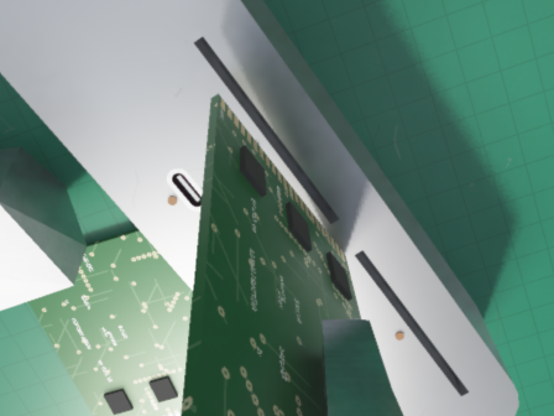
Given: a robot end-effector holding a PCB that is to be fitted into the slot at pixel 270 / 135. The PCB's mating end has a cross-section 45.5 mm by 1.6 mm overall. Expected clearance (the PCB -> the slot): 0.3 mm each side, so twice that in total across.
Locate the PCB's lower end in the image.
(284, 183)
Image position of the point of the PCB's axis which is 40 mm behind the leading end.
(306, 352)
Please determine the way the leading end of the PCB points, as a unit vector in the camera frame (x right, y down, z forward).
[-0.11, -0.46, 0.88]
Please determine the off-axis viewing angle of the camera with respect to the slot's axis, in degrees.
20°
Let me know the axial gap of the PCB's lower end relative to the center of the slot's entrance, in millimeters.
4.3 mm
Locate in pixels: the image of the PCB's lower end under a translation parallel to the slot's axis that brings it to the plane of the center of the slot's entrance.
(284, 174)
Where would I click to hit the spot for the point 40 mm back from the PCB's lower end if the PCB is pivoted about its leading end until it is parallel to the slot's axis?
(276, 315)
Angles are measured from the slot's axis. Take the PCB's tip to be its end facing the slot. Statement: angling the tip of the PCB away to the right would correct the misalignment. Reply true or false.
true
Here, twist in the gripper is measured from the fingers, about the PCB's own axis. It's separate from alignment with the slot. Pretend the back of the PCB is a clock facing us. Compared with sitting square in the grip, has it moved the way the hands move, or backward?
It has moved backward, 31°.
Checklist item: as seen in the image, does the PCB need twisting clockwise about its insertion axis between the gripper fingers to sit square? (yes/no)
Yes
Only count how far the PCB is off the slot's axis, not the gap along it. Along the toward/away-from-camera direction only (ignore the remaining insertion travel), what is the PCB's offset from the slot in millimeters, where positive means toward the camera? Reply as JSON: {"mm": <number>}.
{"mm": -7.9}
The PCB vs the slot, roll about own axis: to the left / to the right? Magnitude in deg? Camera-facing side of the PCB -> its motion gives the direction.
Right, 2°
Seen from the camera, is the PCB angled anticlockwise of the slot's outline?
No
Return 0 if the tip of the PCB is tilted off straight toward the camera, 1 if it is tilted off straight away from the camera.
0
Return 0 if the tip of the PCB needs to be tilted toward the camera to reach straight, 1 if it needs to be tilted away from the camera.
1
